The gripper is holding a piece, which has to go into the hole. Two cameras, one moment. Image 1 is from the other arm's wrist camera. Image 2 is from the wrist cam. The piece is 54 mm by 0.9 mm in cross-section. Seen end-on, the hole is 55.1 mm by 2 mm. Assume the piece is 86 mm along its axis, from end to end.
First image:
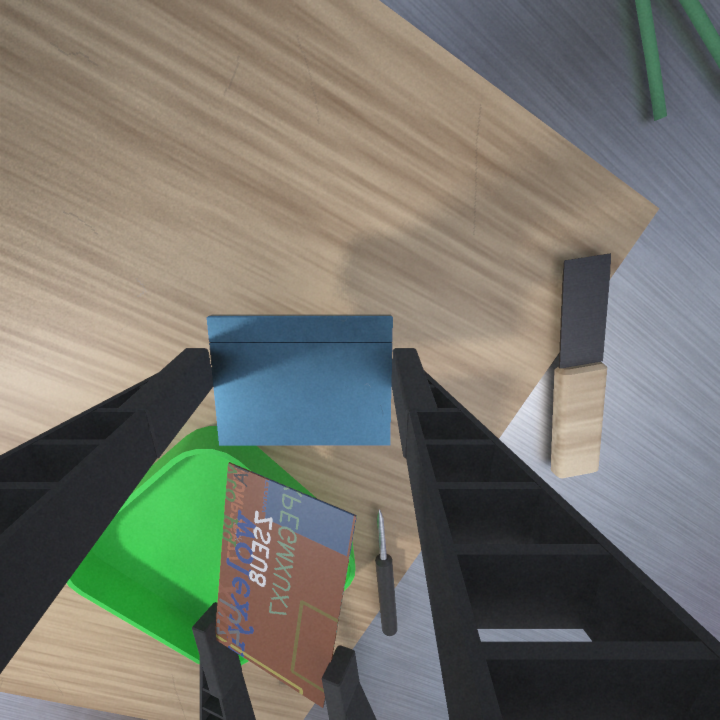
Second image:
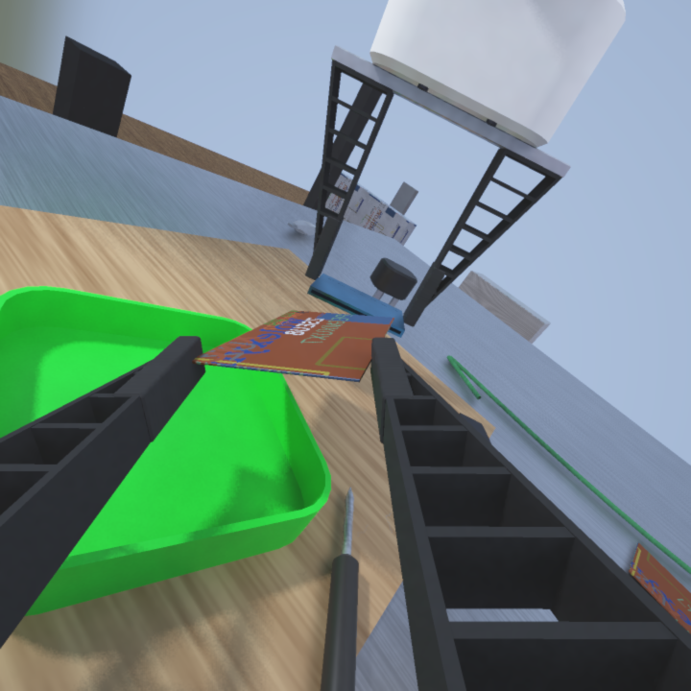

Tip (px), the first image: (288, 486)
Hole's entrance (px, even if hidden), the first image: (305, 442)
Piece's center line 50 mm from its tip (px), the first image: (274, 600)
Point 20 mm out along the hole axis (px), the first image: (307, 493)
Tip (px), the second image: (341, 314)
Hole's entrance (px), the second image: (356, 312)
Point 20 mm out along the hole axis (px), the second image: (353, 322)
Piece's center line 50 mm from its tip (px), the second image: (309, 339)
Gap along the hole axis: 17 mm
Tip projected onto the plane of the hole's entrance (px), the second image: (345, 306)
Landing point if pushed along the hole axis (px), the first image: (285, 442)

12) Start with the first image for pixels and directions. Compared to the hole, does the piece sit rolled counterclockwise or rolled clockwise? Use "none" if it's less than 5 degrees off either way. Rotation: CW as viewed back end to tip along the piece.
Counterclockwise

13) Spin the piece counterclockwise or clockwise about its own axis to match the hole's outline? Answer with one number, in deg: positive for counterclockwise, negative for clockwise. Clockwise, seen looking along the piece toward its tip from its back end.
-24
